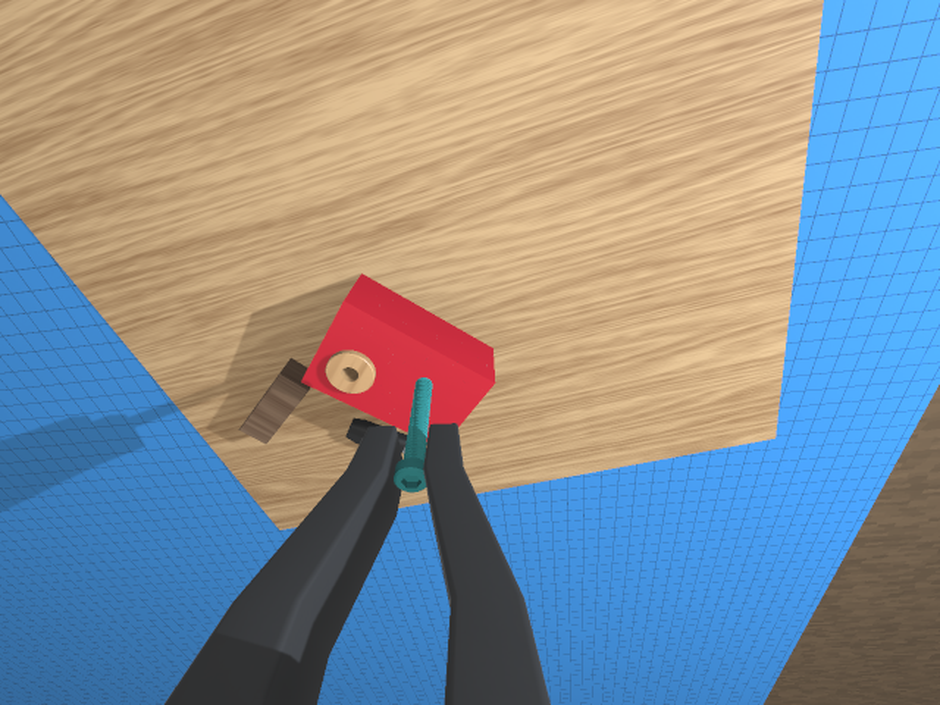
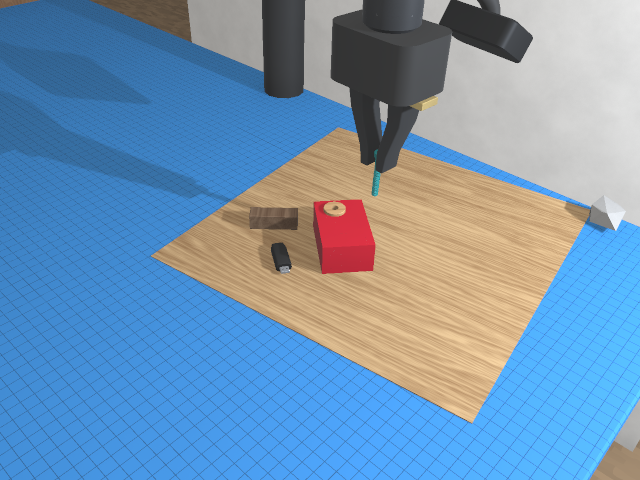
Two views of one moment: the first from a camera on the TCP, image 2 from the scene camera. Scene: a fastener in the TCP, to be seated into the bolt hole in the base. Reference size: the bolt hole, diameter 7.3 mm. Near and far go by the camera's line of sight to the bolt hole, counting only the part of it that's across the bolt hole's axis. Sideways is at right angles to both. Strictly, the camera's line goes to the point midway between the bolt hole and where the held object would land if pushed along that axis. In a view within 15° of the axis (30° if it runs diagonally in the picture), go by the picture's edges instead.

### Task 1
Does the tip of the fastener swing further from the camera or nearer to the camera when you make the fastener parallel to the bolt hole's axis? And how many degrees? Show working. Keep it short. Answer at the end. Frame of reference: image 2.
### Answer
If it were straight, the fastener would be seen about 57° from end-on
It's seen about 56° from end-on
Its back end leans 57 - 56 = 1° nearer to the camera, so its tip points further from the camera
Final answer: nearer, 1°
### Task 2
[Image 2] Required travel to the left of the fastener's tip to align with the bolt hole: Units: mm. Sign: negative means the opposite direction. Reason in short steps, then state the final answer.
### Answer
Tip at [374, 194], bolt hole at [334, 207]
Gap along the axis ≈ 26.7 mm
Pushed straight in, it lands at [372, 219]
Its miss has a component of 38.3 px to the right
Scale that way ≈ 1.1 px/mm
Offset = 38.3 / 1.1 = 34.8 mm
Final answer: +34.8
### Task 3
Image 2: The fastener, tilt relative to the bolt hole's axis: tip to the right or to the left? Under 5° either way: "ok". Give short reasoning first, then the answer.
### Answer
Tip at [374, 194]
20 mm back along its center line: [376, 175]
If it were straight, that would be at [376, 175]
The difference has a component of 0.6 px to the right
At about 1.17 px/mm, that's 0.6 / 1.17 = 0.5 mm
Its back end leans asin(0.5 / 20) = 1° that way, so its tip points to the left
Final answer: ok
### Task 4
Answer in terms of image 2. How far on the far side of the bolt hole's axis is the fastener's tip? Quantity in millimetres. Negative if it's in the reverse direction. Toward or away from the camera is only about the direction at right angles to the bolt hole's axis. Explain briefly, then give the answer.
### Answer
Image 2: tip at [374, 194], bolt hole at [334, 207]
Image 1: tip at [424, 383], bolt hole at [349, 374]
Let g be the gap along the axis, d the offset away from image 2's camera, and s the offset to the right in image 2
s ≈ 35.0 mm
In image 2 it looks 12.9 mm out along the axis: 0.82 g + 0.57 d - 0.02 s = 12.9
In image 1 it looks 23.9 mm across the axis (right is positive): -0.96 d + 0.28 s = 23.9
Solving: g = 26.8 mm, d = -14.7 mm
Final answer: -14.7
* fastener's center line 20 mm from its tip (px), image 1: [419, 422]
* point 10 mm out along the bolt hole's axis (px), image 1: [343, 388]
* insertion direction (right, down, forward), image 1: [0.02, -0.52, 0.85]
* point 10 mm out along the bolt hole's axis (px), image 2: [335, 198]
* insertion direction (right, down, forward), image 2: [-0.02, 0.80, 0.60]
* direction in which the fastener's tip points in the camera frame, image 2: [-0.05, 0.78, 0.62]
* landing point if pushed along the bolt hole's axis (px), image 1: [431, 344]
